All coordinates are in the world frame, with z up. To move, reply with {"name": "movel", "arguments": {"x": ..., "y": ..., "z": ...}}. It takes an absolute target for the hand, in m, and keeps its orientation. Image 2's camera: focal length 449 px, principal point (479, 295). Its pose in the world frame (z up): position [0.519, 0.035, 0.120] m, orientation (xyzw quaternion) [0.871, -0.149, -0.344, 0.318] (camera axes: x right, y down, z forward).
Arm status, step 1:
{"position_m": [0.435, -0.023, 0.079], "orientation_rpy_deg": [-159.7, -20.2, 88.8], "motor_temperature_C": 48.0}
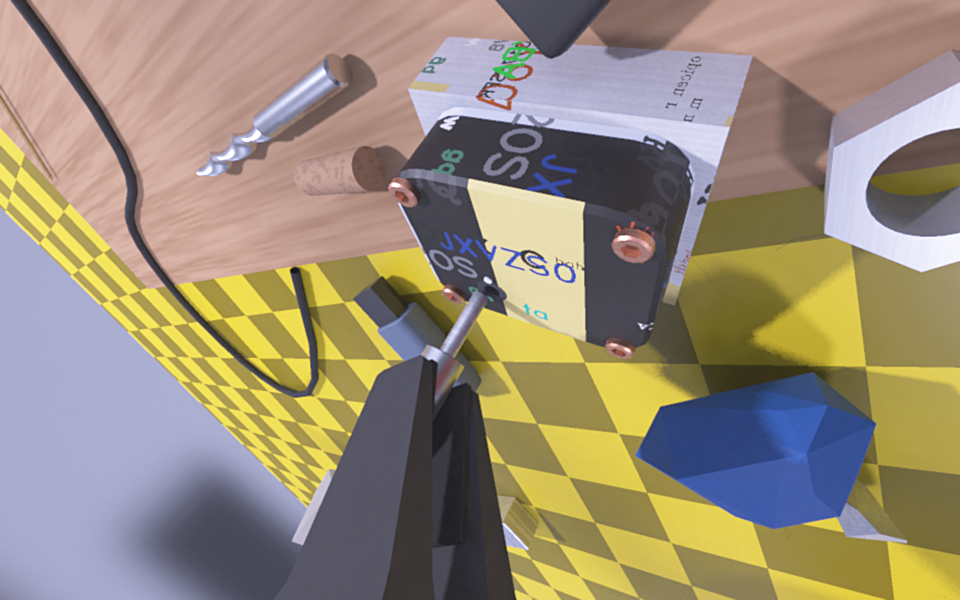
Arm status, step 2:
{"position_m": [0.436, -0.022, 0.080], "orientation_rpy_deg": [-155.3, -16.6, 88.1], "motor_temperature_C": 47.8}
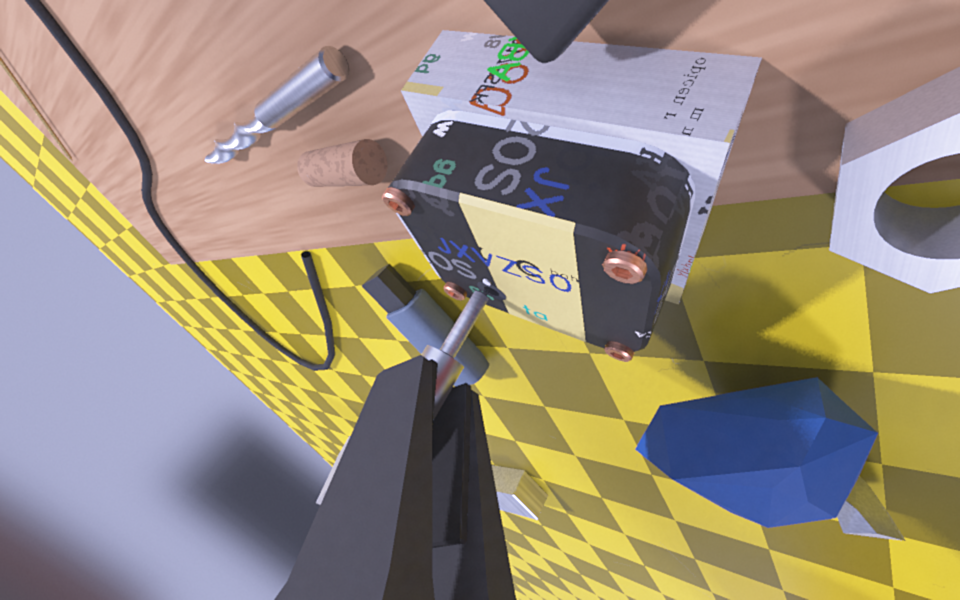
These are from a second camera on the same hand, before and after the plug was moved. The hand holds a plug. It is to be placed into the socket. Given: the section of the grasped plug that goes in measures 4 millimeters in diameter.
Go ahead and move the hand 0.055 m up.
{"name": "movel", "arguments": {"x": 0.436, "y": -0.022, "z": 0.135}}

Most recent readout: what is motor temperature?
47.8 C

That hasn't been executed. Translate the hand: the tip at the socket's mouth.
{"name": "movel", "arguments": {"x": 0.439, "y": -0.022, "z": 0.079}}

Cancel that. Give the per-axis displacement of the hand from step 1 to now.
[0.001, 0.001, 0.001]
